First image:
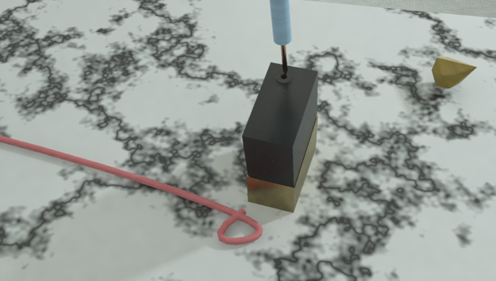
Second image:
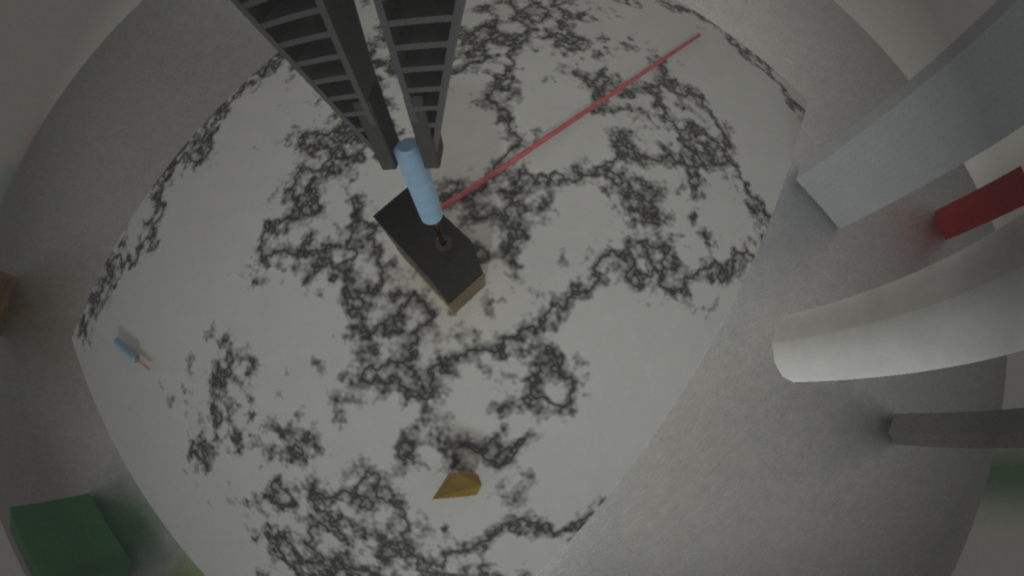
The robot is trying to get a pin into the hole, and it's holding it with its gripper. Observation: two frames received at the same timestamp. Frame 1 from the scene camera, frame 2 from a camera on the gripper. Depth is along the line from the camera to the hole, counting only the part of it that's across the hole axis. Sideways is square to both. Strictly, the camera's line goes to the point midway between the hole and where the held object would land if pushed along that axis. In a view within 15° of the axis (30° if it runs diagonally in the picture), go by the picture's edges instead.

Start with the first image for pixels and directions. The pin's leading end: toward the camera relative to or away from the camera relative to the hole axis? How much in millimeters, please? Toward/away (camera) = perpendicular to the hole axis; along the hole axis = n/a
Away, 0.2 mm

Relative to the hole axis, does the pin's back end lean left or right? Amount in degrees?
Left, 2°

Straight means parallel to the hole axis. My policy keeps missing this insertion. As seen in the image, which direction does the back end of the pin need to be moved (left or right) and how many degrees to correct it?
Right, 2 degrees

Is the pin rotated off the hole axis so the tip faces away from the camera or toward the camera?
Toward

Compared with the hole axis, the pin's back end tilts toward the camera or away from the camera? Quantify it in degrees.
Away, 3°
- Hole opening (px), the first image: [283, 76]
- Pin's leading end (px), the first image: [285, 75]
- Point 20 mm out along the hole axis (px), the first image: [282, 56]
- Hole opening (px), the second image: [443, 242]
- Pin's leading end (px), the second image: [442, 243]
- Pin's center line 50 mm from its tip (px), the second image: [425, 196]
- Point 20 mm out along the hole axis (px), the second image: [435, 226]
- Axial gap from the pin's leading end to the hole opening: 1.1 mm
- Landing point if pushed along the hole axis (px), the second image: [442, 244]
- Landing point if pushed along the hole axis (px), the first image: [285, 76]

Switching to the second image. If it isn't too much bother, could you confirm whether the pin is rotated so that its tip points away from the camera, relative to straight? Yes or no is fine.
Yes

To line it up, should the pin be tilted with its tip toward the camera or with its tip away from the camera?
Tilt it 2° with its tip toward the camera.

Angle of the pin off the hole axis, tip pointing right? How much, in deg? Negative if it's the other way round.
-3

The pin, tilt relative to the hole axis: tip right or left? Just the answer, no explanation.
Left
